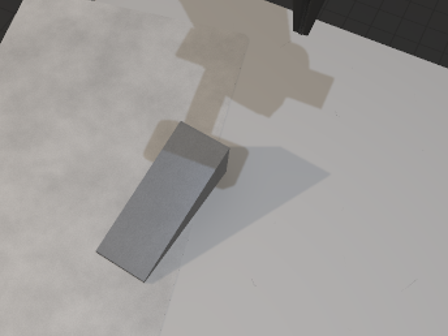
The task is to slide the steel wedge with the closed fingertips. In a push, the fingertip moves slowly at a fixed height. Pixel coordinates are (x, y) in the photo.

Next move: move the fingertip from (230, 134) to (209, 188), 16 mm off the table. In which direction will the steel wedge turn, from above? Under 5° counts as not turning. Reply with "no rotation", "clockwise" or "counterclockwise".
clockwise
